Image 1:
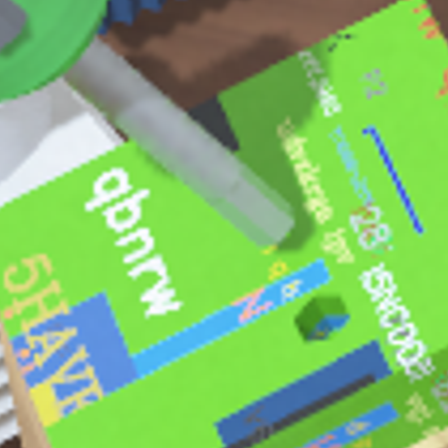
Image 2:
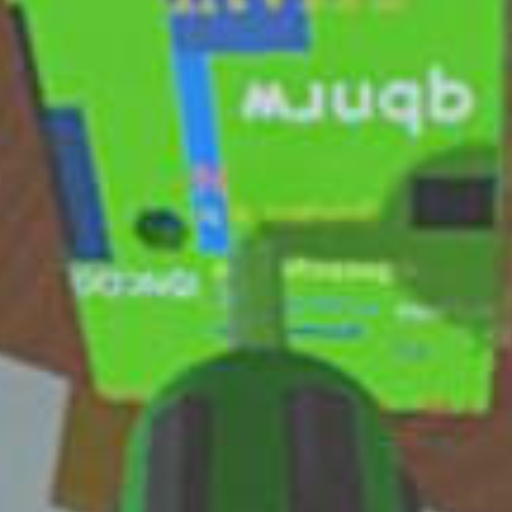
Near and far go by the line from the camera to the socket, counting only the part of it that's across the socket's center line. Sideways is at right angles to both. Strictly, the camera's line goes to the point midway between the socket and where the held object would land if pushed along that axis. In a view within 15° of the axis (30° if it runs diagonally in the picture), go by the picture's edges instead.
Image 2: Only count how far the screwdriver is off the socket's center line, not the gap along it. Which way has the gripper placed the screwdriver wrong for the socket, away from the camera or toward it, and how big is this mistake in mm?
Toward the camera, 3 mm.
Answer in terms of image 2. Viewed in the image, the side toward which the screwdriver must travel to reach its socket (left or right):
Left
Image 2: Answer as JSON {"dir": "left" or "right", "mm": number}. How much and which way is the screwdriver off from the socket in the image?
{"dir": "right", "mm": 10}
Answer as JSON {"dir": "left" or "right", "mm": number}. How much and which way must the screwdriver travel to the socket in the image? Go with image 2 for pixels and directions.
{"dir": "left", "mm": 10}
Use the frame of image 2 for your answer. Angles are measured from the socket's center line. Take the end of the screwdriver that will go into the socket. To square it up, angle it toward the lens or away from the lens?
Toward the lens
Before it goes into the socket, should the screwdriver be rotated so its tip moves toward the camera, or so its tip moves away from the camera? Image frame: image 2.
It should be rotated so its tip moves toward the camera.
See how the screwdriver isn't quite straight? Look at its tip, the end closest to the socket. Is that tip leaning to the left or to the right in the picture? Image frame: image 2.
Left
